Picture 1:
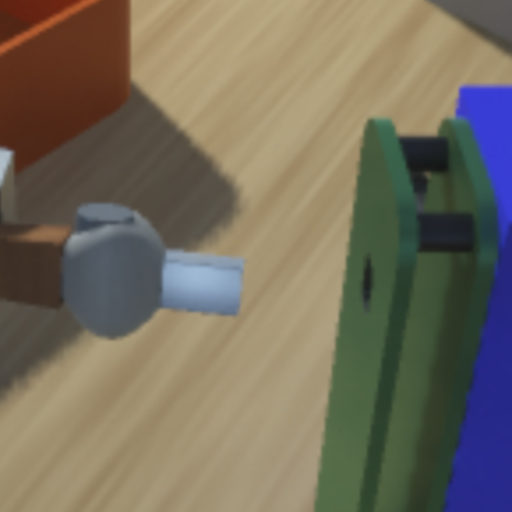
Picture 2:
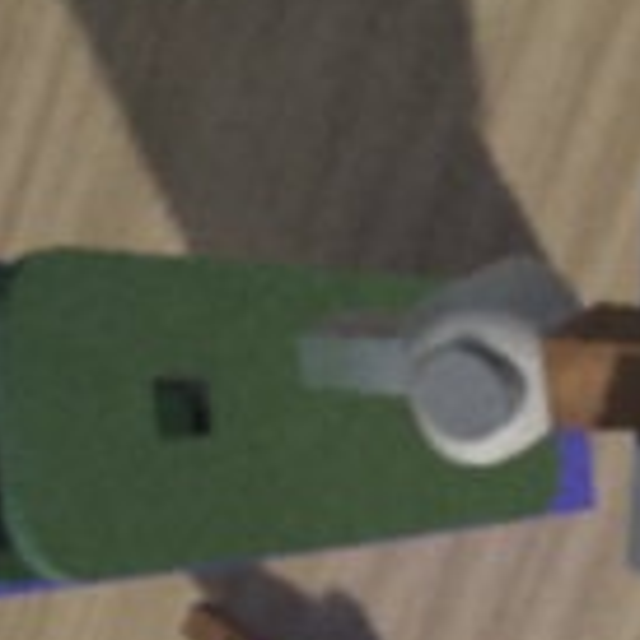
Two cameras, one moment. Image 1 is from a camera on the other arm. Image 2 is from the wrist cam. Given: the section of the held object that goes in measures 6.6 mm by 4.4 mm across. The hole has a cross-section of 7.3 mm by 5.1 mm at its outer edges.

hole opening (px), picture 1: (367, 284)
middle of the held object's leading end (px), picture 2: (322, 346)
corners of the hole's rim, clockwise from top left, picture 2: (152, 377), (207, 377), (213, 434), (157, 436)
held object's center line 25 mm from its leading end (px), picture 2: (602, 365)
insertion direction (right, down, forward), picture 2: [-0.83, 0.16, 0.53]
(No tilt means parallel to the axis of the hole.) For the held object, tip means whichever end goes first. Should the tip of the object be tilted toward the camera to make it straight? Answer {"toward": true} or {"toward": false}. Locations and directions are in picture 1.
{"toward": false}
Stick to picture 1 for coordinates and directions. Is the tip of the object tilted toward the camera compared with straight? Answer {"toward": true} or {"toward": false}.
{"toward": true}
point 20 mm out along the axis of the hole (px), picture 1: (217, 286)
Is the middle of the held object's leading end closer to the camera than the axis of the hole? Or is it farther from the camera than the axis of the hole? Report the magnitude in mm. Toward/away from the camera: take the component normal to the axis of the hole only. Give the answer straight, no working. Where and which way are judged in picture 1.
closer, 4 mm
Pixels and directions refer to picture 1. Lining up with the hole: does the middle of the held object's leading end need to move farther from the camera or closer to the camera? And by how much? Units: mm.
farther, 4 mm
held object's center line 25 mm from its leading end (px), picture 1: (47, 266)
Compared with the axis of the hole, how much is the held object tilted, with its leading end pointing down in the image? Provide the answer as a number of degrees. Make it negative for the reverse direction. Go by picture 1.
+7
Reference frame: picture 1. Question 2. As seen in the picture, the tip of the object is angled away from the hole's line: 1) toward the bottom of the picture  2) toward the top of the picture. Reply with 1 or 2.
1
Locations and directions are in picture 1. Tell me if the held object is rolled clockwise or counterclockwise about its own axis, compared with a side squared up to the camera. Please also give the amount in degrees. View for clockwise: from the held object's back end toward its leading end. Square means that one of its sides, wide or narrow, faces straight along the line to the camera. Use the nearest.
Hard to tell from this view: probably between 35° clockwise and 3° clockwise. I'd look again from closer, or from another side.
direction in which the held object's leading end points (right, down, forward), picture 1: [0.99, 0.11, 0.04]
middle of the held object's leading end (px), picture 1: (241, 287)
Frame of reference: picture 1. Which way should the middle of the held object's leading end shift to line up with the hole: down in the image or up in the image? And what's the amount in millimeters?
0 mm
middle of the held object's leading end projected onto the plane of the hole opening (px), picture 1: (372, 285)
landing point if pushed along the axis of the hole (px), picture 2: (163, 372)
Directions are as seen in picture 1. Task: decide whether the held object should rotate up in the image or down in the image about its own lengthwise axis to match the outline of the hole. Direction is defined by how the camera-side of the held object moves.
down
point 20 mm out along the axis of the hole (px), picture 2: (371, 379)
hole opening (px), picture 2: (183, 406)
